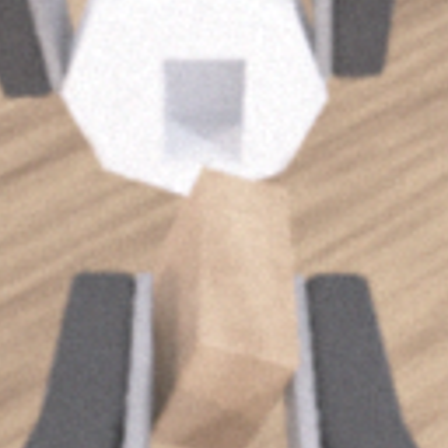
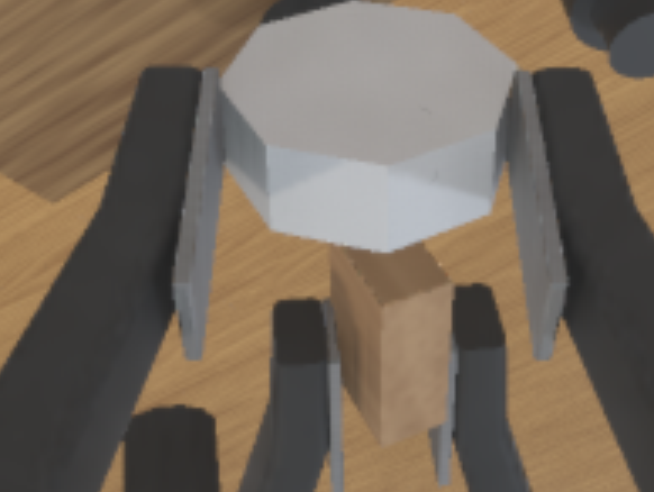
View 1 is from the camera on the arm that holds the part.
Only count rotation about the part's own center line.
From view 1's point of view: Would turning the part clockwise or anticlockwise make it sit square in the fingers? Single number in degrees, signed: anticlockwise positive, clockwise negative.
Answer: 20
